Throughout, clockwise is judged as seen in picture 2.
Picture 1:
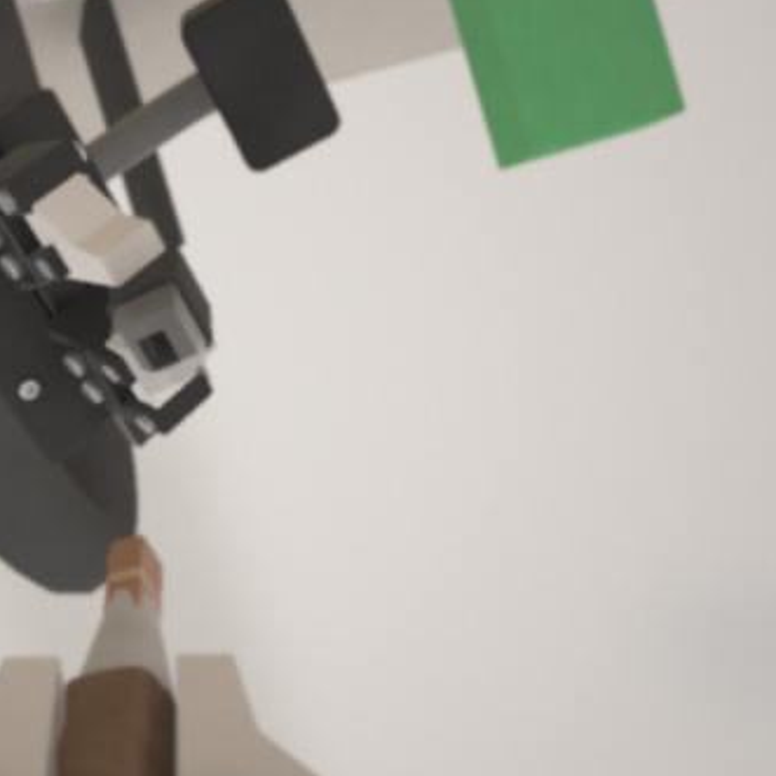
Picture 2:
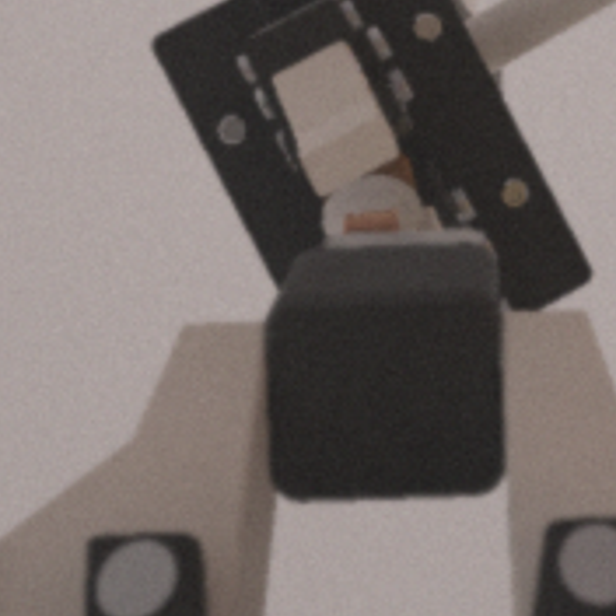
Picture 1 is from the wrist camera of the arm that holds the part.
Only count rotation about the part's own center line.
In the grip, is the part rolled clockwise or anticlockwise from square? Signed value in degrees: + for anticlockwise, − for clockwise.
-22
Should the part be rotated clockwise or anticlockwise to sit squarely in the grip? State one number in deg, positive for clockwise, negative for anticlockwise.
-22
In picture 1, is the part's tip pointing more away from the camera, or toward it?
away
